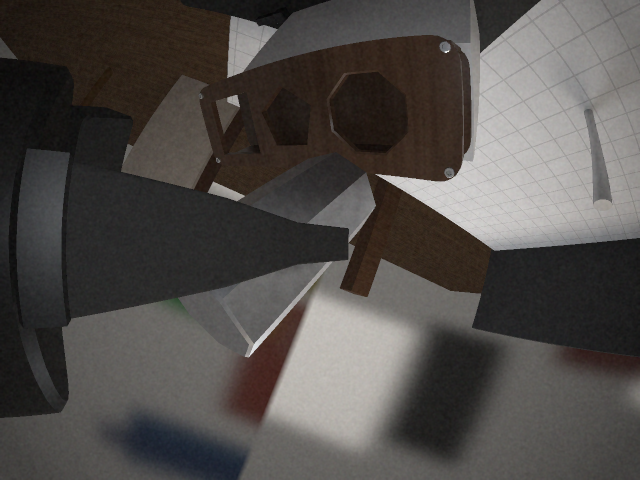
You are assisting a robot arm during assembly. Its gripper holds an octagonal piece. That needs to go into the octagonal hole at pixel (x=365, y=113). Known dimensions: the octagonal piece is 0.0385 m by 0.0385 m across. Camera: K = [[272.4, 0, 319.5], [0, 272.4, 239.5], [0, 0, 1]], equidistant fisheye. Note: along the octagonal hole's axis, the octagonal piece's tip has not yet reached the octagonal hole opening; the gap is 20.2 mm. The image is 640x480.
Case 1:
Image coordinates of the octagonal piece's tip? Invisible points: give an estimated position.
(336, 192)
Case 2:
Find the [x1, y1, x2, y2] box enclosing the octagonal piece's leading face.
[303, 154, 373, 226]
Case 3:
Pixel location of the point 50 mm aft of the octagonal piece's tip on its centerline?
(266, 251)
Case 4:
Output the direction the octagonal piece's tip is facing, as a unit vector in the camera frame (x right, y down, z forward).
[0.53, -0.53, 0.66]
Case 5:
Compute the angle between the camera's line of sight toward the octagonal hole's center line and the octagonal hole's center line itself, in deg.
28 degrees
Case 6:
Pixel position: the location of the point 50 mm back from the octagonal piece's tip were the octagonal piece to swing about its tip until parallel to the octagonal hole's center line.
(262, 250)
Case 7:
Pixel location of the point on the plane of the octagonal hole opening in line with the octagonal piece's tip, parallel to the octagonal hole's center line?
(355, 177)
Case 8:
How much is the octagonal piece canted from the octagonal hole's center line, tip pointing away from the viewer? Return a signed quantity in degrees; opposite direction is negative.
2
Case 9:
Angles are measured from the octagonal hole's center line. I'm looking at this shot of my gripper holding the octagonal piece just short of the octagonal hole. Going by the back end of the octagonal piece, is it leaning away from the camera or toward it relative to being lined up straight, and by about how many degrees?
Toward the camera, 2°
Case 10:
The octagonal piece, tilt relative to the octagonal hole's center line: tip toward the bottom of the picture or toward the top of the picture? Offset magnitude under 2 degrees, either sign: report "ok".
ok
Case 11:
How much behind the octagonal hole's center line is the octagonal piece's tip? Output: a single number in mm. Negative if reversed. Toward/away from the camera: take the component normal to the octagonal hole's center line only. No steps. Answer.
24.4
